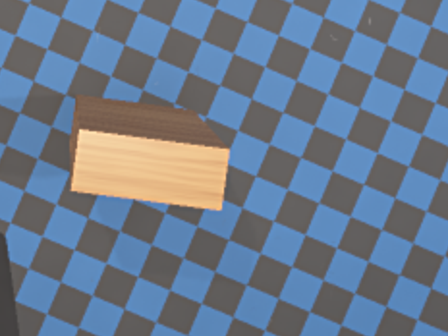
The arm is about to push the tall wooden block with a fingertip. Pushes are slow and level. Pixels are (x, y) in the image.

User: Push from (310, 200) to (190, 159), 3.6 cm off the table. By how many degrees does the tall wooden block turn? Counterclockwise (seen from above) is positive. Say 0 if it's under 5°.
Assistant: 0
